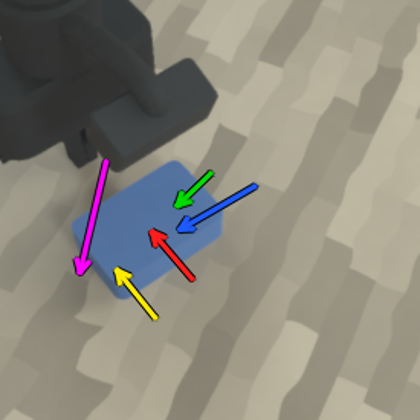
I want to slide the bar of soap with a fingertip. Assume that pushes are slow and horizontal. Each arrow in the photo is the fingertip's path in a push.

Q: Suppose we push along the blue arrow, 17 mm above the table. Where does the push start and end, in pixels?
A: From (255, 186) to (179, 229)

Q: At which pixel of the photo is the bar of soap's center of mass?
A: (149, 228)

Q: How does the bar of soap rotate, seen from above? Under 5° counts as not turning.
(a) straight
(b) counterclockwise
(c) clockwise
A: c
